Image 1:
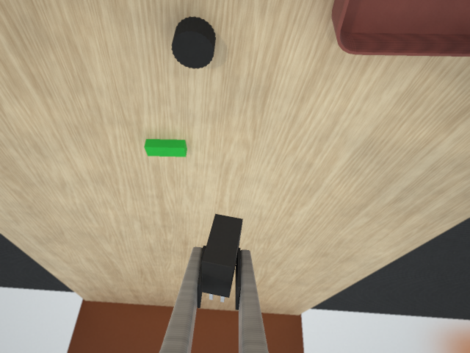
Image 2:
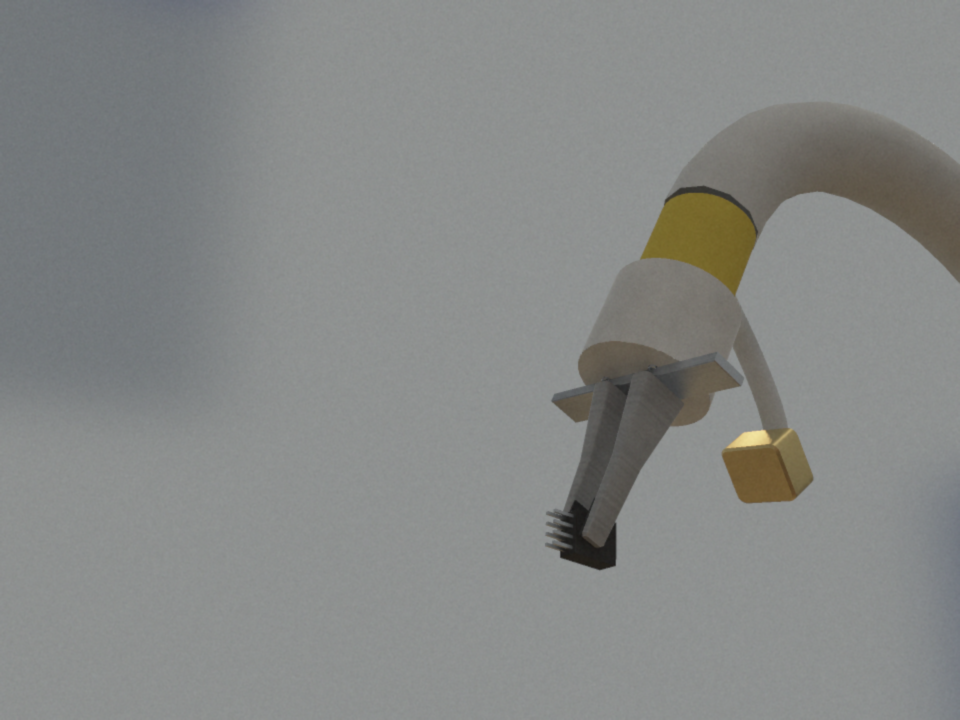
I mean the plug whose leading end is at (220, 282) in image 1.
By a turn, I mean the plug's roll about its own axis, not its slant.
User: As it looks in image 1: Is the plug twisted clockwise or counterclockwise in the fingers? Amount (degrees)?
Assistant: clockwise, 9°

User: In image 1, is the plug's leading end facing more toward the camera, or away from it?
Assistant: away
